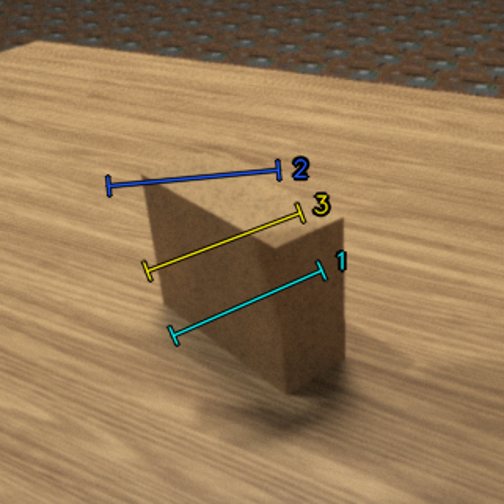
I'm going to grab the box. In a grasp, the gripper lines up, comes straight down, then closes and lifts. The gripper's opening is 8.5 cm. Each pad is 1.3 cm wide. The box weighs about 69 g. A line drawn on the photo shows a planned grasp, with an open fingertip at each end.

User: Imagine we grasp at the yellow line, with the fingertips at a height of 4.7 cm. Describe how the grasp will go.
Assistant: It's held firmly, and lifts cleanly.
